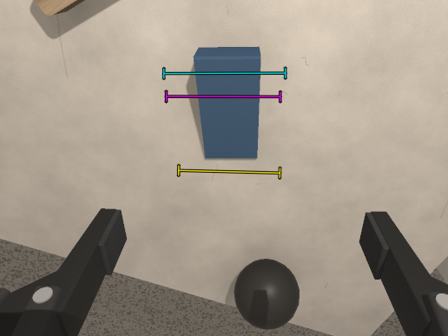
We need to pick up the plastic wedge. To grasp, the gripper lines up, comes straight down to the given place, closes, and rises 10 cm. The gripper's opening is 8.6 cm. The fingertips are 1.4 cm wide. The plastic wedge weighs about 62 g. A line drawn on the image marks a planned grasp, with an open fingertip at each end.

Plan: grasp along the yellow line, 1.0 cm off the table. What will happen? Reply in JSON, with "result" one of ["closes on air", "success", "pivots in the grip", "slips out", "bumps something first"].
{"result": "closes on air"}
